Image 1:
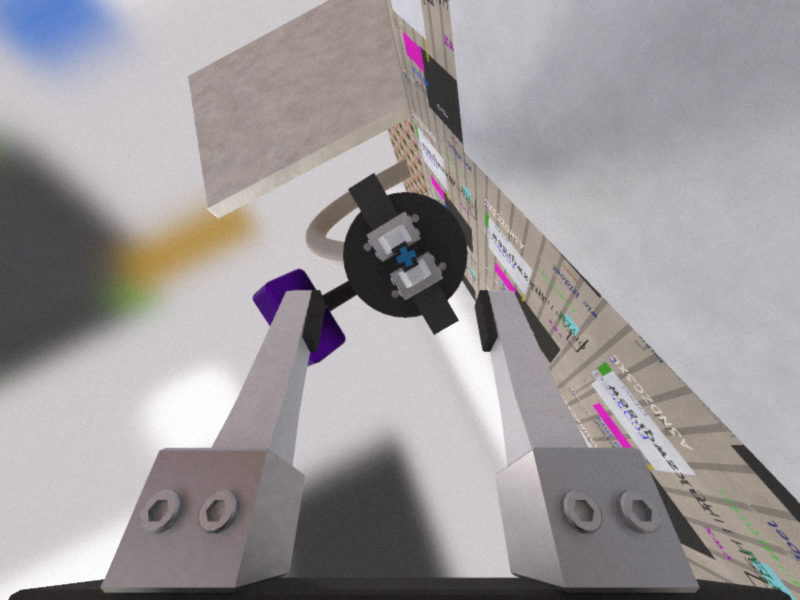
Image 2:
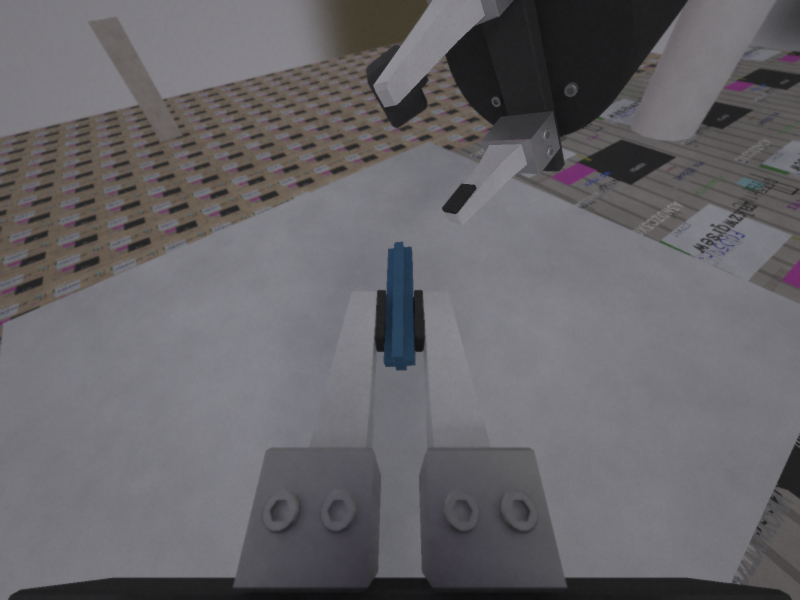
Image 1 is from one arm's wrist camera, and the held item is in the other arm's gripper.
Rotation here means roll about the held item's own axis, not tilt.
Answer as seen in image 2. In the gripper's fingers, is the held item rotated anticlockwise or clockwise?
Anticlockwise
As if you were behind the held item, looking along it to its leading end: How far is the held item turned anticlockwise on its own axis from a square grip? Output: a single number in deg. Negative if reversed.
8
